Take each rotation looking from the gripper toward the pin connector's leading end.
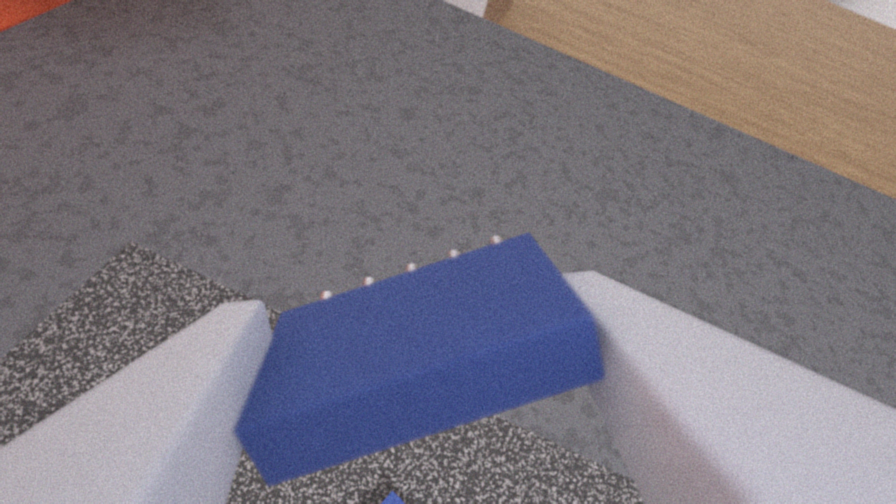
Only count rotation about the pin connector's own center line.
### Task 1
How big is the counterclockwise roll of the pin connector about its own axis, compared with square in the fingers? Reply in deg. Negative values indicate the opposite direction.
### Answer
14
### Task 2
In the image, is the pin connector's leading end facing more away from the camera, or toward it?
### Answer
Away
